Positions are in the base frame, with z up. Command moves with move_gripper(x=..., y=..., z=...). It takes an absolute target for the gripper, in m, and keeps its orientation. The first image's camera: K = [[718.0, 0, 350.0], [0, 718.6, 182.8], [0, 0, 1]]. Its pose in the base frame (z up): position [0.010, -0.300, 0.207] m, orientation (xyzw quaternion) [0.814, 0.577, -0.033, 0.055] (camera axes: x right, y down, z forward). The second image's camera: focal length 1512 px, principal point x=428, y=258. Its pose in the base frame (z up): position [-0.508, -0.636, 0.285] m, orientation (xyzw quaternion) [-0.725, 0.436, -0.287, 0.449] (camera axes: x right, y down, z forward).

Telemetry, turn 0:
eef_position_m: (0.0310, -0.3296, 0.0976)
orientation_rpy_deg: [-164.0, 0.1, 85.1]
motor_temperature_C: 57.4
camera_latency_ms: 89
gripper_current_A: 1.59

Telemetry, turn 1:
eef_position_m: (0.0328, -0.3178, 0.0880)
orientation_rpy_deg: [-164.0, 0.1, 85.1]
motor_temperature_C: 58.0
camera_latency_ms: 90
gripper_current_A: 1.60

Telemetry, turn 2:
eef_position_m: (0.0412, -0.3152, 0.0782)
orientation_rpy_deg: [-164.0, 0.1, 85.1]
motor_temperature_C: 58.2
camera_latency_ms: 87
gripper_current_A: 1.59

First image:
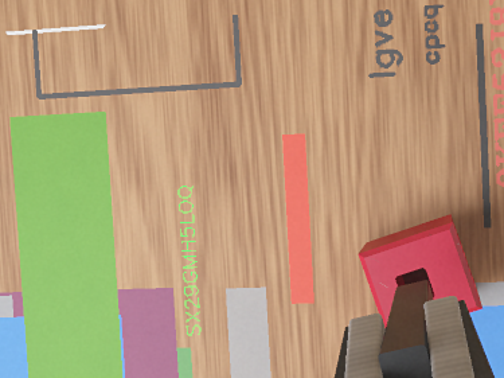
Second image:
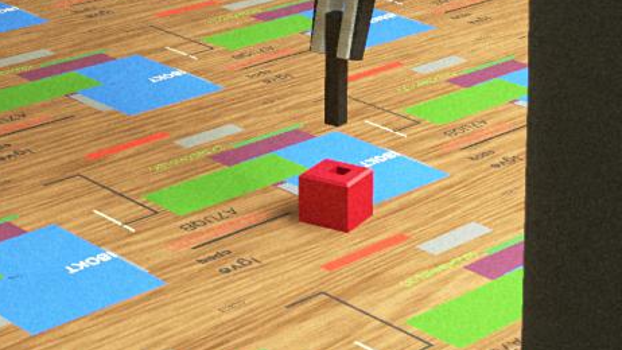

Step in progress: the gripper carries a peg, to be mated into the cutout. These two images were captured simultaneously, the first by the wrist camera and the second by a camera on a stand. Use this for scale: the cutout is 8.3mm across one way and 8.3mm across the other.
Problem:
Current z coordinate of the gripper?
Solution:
0.0782 m
